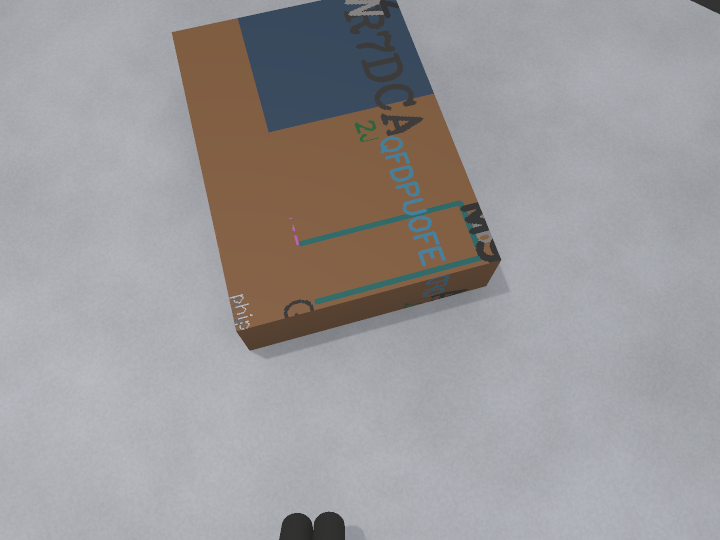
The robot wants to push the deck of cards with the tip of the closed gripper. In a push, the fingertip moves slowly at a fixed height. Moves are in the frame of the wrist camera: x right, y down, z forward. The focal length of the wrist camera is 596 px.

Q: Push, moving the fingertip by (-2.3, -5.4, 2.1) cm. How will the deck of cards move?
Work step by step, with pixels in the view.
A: The push goes from (313, 527) to (230, 284).
In the view, it goes mostly up.
The center of mass is at (324, 155). Projected to the push's height, it's at (324, 148).
The push's line passes left of the center of mass.
Pushing up, left of the center of mass, turns it clockwise.
Answer: It slides, and turns clockwise by about 10° (seen from above).
